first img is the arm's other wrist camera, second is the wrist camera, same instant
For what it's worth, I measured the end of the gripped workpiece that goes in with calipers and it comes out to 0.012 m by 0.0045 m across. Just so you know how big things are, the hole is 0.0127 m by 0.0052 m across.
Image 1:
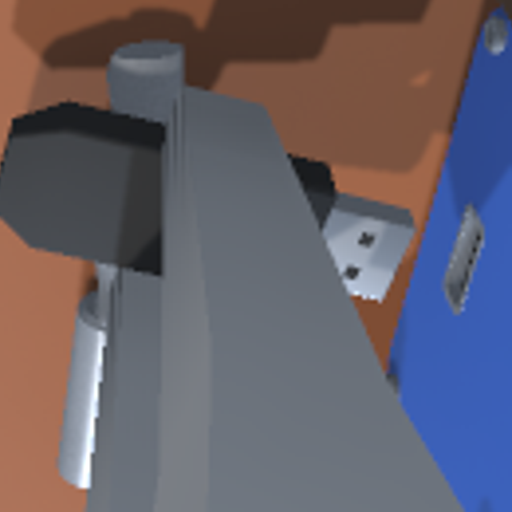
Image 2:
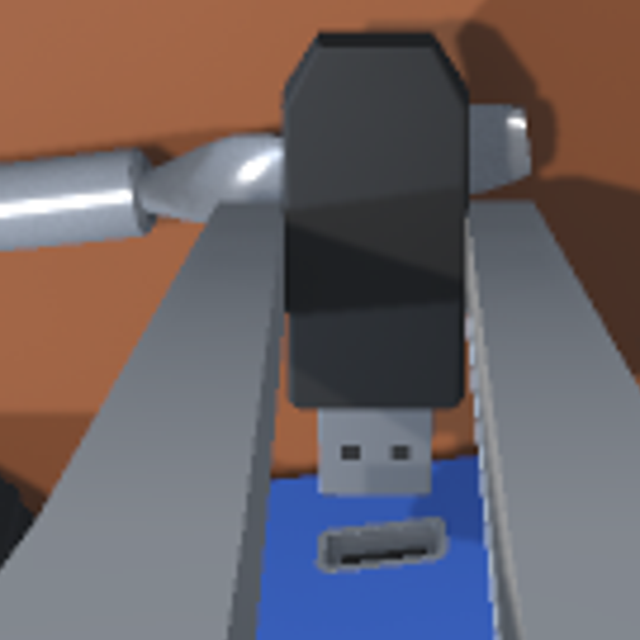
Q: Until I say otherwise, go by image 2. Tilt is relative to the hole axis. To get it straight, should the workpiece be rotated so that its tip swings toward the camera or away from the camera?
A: Away from the camera
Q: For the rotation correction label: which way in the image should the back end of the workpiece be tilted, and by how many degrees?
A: Left, 10°
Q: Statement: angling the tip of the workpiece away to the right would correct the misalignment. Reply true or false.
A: true
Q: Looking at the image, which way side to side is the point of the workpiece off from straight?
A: Left
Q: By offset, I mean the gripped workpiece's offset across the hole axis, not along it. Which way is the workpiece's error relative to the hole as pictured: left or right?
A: Right
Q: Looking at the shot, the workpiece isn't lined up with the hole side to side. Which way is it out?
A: Right
